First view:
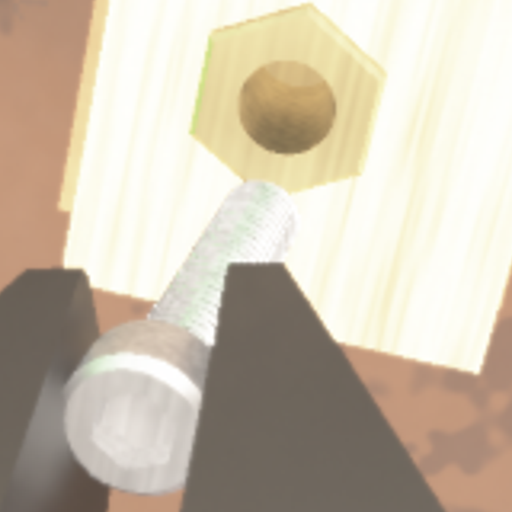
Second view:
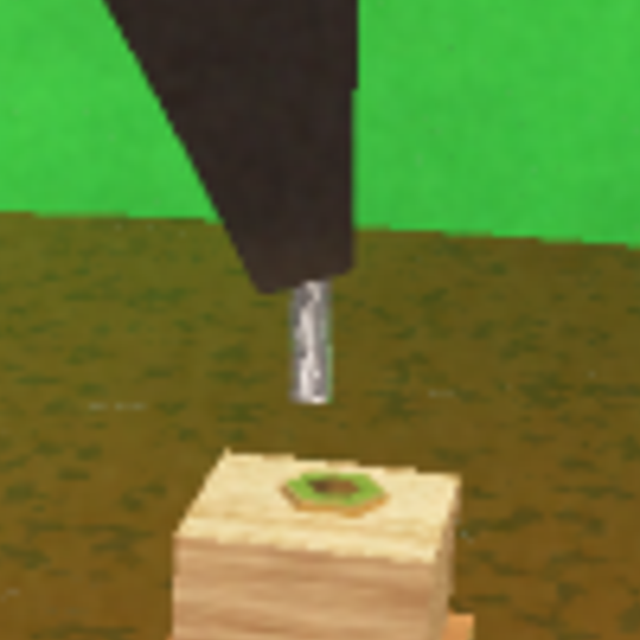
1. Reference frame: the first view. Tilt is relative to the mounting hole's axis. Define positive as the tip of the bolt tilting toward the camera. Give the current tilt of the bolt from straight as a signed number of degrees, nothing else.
4
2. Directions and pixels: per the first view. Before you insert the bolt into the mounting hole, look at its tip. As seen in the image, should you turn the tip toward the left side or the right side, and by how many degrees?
The left side, 8 degrees
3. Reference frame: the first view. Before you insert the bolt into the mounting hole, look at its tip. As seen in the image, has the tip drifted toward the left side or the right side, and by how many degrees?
The right side, 8 degrees
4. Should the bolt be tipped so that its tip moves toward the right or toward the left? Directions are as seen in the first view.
Its tip should move toward the left.
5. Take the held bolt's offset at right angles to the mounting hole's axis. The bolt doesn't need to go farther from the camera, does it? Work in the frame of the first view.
No, it doesn't.
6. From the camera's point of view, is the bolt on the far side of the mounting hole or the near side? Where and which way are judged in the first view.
The far side
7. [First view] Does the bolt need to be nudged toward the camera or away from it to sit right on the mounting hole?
Toward it
